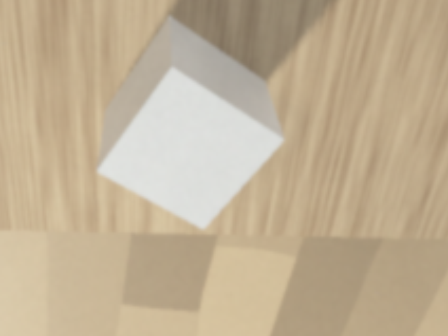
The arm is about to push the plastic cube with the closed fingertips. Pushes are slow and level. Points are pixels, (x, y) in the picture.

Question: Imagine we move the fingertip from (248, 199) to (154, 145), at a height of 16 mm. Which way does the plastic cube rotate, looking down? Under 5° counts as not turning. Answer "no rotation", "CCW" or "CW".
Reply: CW

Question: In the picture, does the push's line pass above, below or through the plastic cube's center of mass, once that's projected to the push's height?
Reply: Below it
